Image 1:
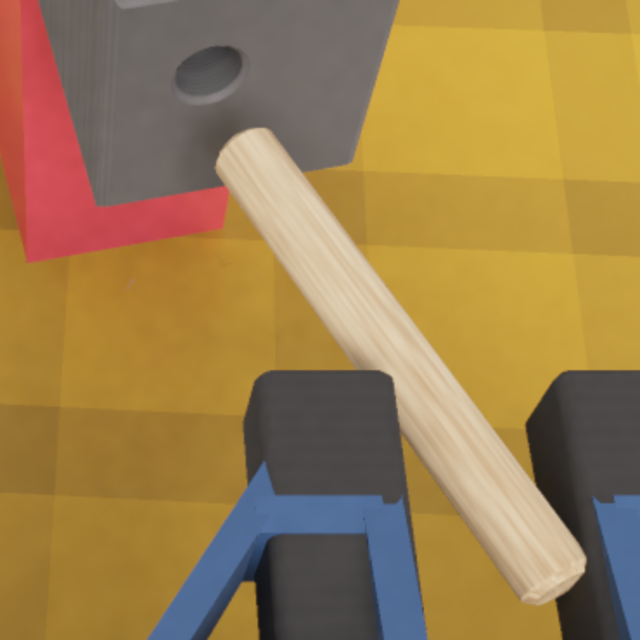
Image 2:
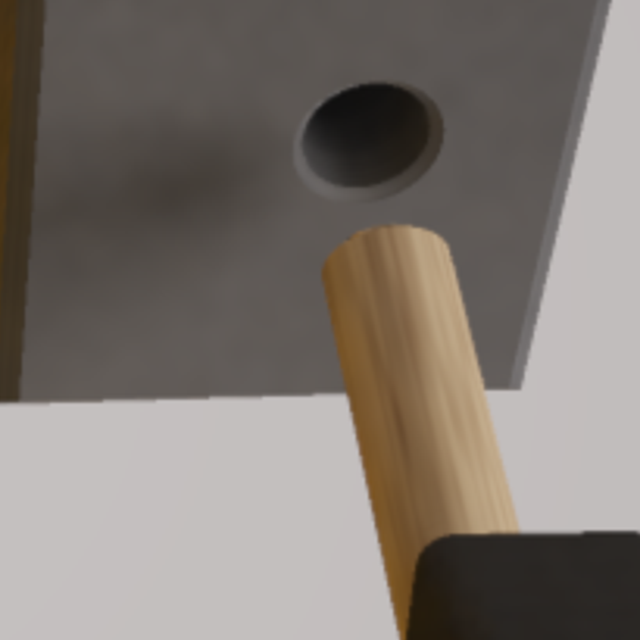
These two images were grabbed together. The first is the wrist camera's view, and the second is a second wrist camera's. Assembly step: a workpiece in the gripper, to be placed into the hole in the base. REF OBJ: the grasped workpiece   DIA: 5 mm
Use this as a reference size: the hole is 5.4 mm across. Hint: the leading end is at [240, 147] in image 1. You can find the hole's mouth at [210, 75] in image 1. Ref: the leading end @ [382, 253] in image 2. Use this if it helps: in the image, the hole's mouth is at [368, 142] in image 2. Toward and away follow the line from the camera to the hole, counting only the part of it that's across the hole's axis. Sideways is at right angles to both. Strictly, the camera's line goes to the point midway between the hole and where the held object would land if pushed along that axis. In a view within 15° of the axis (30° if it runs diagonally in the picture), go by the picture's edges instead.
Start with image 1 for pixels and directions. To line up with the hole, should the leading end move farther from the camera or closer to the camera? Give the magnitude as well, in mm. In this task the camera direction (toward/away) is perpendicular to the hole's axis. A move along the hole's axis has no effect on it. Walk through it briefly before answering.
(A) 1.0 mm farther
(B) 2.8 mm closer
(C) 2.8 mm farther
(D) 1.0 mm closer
Image 1: leading end at [240, 147], hole at [210, 75]
Image 2: leading end at [382, 253], hole at [368, 142]
Let g be the gap along the axis, d the offset away from image 1's camera, and s the offset to the right in image 1
s ≈ 0.4 mm
In image 1 it looks 5.8 mm out along the axis: 0.76 g + 0.64 d = 5.8
In image 2 it looks -1.0 mm across the axis (right is positive): -1.0 d - 0.08 s = -1.0
Solving: g = 6.8 mm, d = 1.0 mm
=> D
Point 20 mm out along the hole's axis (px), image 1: [282, 284]
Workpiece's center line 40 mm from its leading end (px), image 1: [552, 576]
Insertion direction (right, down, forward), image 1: [-0.20, -0.88, 0.43]
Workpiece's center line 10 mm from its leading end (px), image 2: [431, 462]
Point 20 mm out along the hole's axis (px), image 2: [488, 464]
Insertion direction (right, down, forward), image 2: [-0.02, -0.63, 0.77]
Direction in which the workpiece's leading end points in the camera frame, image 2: [-0.03, -0.81, 0.59]
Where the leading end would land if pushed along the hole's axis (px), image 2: [347, 155]
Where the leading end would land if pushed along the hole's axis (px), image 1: [217, 81]
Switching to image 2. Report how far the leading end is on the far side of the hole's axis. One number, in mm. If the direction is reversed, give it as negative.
0.3
